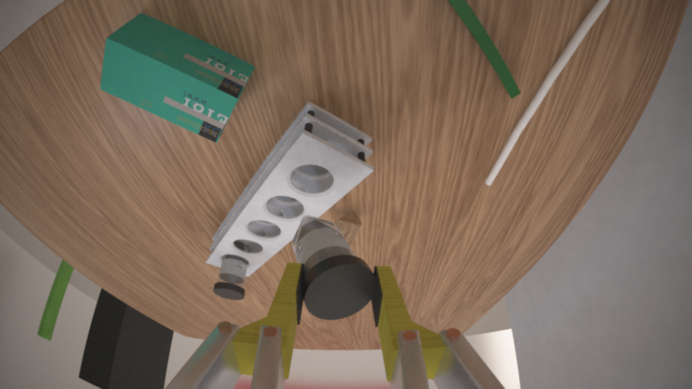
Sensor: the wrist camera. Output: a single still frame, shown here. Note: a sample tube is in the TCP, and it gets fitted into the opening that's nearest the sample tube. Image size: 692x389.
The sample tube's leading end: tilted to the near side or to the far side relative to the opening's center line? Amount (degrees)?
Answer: far side, 28°
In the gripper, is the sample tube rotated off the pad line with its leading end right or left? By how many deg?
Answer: left, 18°
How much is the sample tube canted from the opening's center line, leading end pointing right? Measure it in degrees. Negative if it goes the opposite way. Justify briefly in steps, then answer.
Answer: Leading end at x=307, y=220
50 mm back along its center line: x=330, y=271
If it were straight, that would be at x=300, y=299
The difference has a component of 26.8 px right
At about 2.04 px/mm, that's 26.8 / 2.04 = 13.1 mm
Its tail end leans asin(13.1 / 50) = 15° that way, so its leading end points left
Answer: -15
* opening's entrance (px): x=311, y=181
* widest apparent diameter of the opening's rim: 44 px
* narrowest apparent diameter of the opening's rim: 29 px
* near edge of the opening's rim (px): x=313, y=166
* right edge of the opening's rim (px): x=333, y=184
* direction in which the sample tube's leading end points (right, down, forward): [-0.32, -0.40, 0.86]
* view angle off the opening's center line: 49°
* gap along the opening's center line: 30.0 mm
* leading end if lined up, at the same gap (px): x=307, y=219
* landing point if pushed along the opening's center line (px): x=311, y=182
